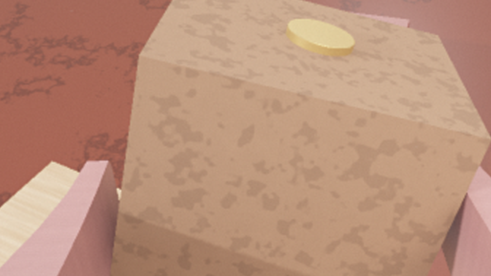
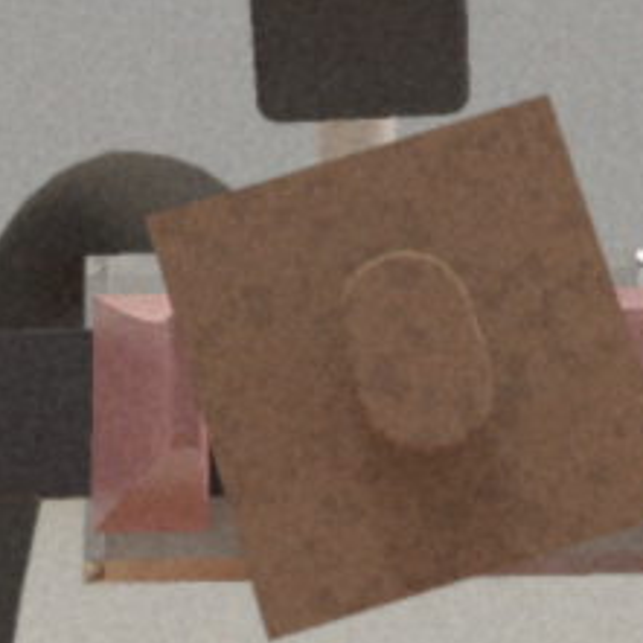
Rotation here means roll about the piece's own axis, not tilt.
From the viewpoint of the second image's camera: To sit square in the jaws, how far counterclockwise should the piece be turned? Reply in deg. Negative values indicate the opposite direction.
-16
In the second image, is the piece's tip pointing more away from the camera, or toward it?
Toward
